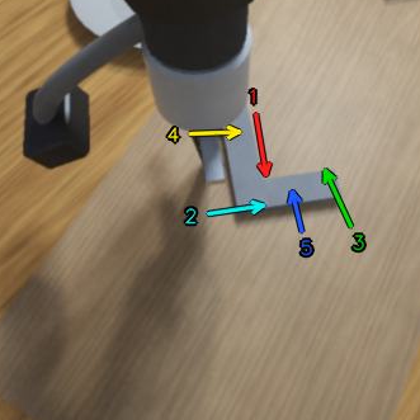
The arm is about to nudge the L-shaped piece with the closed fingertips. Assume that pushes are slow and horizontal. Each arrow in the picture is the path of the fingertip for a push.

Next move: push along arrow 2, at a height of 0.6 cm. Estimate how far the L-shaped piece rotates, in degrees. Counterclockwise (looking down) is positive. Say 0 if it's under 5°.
19
